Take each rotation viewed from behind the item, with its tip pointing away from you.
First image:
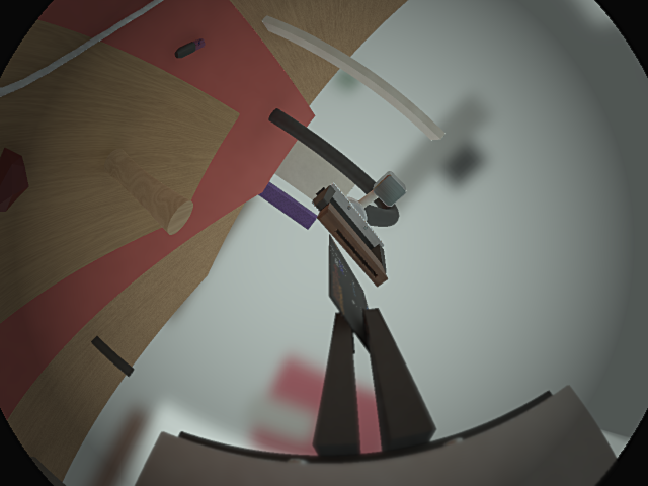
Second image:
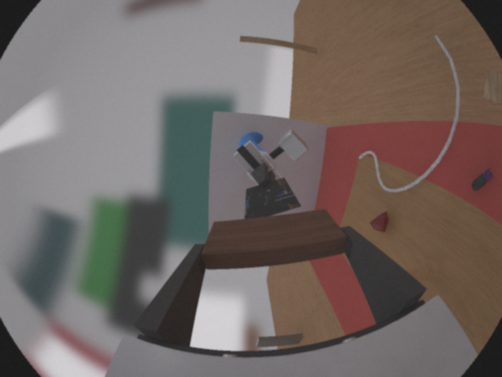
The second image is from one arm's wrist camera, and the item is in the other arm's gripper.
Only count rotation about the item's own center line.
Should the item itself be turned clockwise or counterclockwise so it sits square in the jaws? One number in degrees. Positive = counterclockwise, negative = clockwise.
-23

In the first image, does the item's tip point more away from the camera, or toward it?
away
